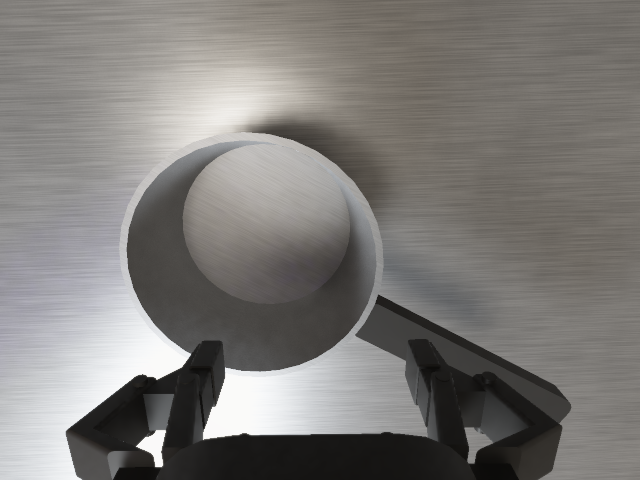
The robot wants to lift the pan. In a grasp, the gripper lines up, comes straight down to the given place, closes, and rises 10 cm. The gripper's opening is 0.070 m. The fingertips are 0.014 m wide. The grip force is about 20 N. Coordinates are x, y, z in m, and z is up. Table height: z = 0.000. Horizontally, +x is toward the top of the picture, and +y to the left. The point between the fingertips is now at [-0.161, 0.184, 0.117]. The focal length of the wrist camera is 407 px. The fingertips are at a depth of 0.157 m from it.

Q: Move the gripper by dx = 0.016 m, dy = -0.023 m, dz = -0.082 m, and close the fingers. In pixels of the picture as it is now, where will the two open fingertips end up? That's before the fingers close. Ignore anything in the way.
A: [293, 247] and [417, 246]

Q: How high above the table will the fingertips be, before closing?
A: 0.035 m

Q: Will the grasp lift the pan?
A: Yes.

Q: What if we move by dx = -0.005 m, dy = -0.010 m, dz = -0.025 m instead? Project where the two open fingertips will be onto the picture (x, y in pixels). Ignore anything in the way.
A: [258, 335] and [414, 334]

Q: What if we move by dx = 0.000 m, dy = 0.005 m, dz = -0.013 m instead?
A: [219, 341] and [388, 339]

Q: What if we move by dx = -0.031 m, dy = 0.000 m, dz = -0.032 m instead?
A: [243, 373] and [387, 372]

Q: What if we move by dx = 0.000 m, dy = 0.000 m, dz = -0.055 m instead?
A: [246, 296] and [383, 295]
